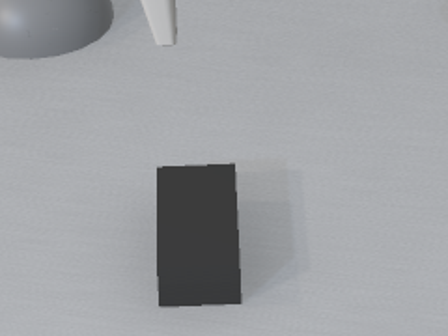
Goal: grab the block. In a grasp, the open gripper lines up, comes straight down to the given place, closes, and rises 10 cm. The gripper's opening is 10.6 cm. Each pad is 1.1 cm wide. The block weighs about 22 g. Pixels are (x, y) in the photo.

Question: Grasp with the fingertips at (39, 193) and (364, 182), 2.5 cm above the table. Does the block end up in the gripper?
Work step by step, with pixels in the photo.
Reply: Way in: clear.
Between the pads: nothing. They close 1.0 cm short of it.
Answer: No.
